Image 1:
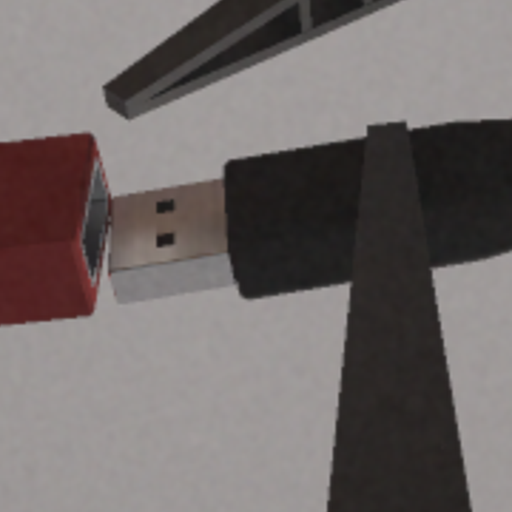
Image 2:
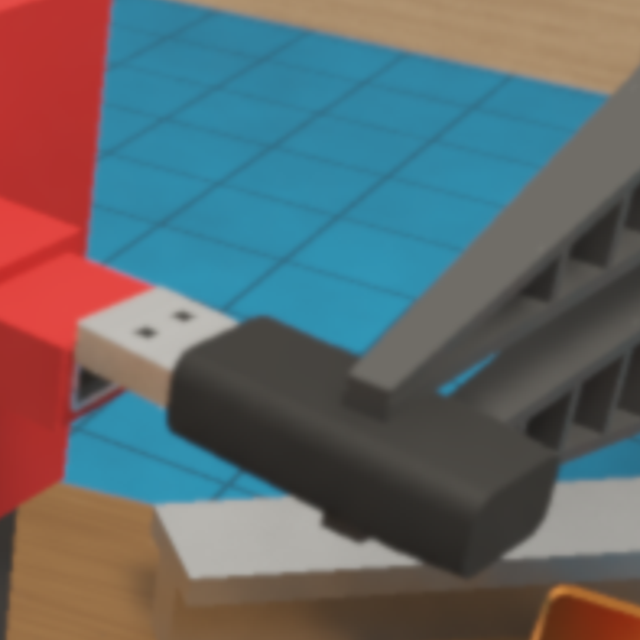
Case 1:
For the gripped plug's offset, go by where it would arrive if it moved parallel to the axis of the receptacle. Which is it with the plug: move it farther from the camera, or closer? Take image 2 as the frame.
Move it farther from the camera, 4.1 mm.
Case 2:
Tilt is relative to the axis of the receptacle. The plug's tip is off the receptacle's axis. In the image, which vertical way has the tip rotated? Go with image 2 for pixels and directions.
Up
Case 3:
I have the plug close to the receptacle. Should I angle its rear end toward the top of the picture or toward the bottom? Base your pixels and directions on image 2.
Top
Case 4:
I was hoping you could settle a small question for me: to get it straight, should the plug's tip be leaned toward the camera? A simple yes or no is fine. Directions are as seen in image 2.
Yes
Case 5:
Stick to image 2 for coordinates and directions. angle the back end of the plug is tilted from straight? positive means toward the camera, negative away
+4°
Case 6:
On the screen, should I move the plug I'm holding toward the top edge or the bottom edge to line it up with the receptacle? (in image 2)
bottom
